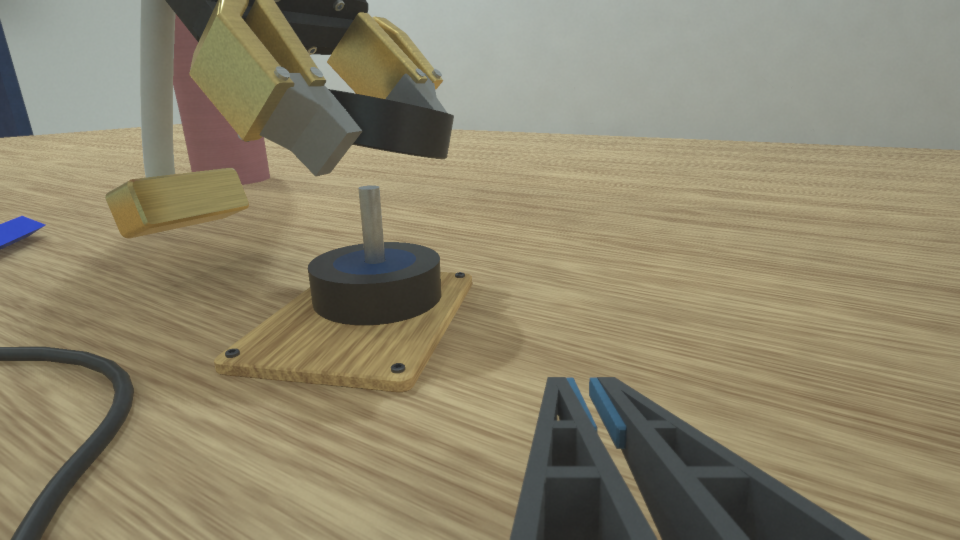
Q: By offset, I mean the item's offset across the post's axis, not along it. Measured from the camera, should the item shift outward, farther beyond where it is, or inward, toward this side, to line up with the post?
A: Inward
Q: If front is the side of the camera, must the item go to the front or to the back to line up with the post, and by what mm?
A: To the front, 6 mm.
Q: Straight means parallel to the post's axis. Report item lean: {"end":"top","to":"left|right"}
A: {"end":"top","to":"right"}
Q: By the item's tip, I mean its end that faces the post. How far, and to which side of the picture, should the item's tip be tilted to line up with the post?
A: 12° to the right
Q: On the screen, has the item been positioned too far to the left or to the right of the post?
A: It has been positioned too far to the right.
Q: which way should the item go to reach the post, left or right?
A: left
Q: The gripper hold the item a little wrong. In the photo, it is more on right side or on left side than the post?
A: Right side
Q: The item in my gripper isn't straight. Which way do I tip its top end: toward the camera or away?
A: Toward the camera.
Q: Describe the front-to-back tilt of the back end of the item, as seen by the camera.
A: Leaning away from the camera
